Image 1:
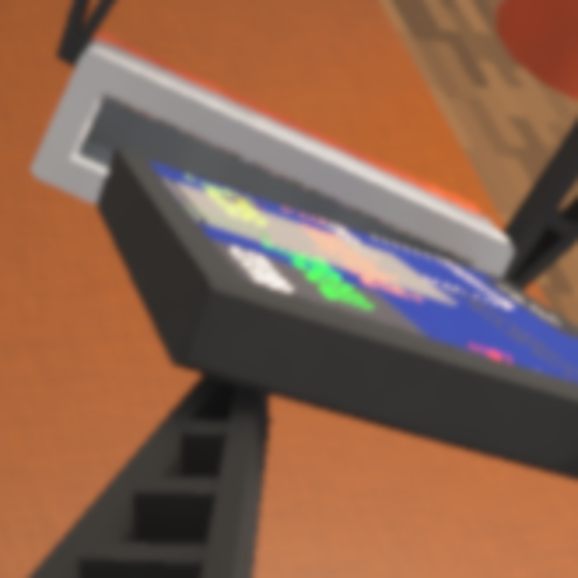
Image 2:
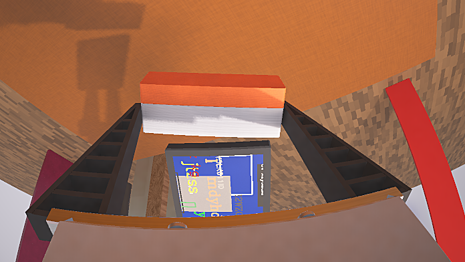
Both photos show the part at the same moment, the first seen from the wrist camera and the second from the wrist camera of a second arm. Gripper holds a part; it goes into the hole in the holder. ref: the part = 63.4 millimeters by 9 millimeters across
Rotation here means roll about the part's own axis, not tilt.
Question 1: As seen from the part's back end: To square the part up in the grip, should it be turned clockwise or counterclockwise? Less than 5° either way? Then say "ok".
counterclockwise

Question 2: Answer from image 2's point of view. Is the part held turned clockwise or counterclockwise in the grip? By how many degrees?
20.7° counterclockwise

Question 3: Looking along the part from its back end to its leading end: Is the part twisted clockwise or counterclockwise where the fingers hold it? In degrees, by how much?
20.7° clockwise

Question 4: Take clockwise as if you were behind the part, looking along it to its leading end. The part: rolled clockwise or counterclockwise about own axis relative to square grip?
clockwise
